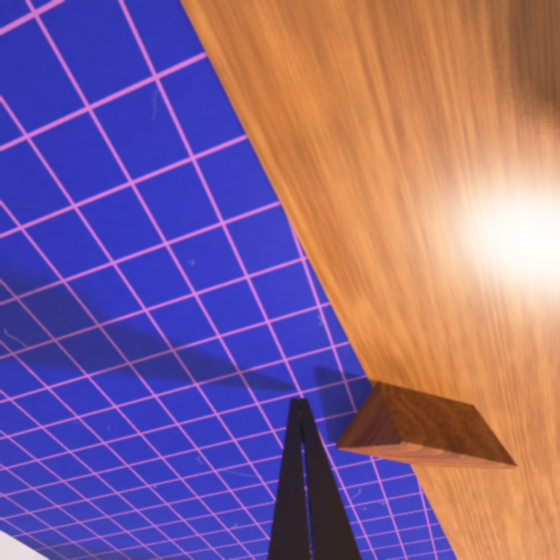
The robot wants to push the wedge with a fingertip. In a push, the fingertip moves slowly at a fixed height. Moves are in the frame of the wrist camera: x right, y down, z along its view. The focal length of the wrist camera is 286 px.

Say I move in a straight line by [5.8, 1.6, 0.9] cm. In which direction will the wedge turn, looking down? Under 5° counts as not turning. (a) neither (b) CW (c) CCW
a
